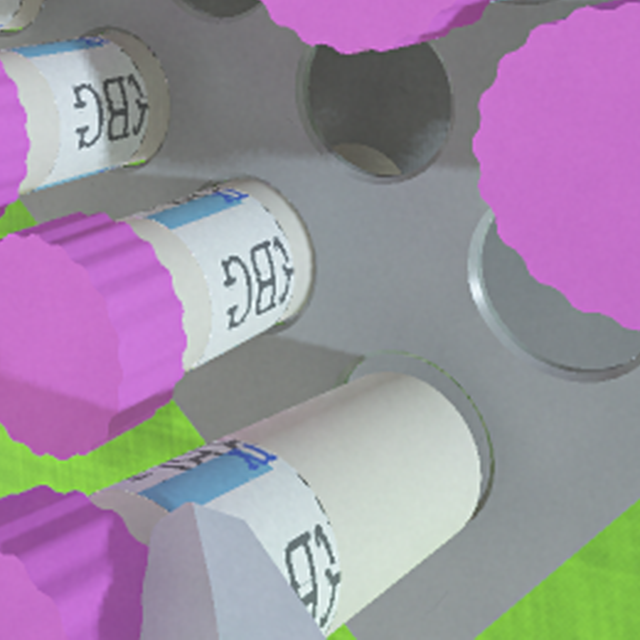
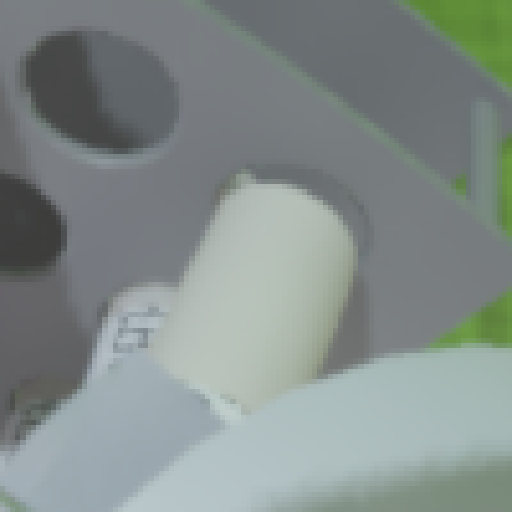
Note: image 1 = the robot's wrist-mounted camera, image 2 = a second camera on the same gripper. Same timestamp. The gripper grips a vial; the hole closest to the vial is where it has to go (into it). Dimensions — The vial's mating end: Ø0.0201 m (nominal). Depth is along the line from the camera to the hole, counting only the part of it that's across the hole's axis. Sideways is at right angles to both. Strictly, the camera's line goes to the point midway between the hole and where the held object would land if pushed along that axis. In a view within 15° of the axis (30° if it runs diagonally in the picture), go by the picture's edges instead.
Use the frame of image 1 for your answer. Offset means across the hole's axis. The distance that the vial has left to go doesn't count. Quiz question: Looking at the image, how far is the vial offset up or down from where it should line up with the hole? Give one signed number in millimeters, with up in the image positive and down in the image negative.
-1.1 mm
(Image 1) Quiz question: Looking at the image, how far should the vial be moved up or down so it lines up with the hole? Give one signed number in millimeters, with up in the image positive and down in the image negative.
+1.1 mm
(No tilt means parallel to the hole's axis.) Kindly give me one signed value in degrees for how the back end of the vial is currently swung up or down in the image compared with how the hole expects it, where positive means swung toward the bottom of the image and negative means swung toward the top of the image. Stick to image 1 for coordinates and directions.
-4°
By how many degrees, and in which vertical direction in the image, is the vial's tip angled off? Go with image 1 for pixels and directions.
4° down
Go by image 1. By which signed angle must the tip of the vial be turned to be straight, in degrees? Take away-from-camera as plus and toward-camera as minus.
-7°
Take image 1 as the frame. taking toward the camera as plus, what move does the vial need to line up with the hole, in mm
-0.9 mm
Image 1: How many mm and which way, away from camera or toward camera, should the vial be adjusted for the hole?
0.9 mm away from the camera.
